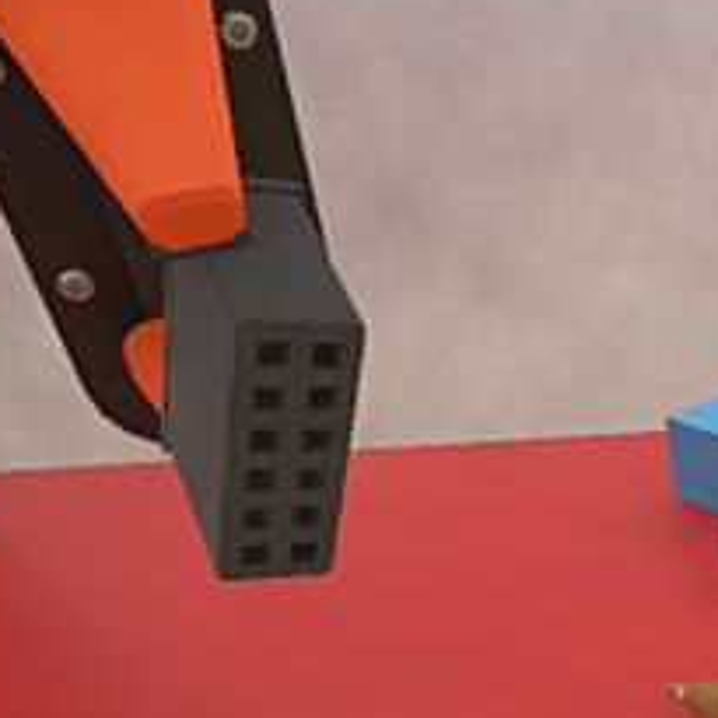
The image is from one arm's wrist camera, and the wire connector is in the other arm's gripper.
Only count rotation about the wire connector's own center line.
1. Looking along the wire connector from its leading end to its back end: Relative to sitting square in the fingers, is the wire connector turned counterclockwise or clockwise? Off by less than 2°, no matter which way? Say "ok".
clockwise
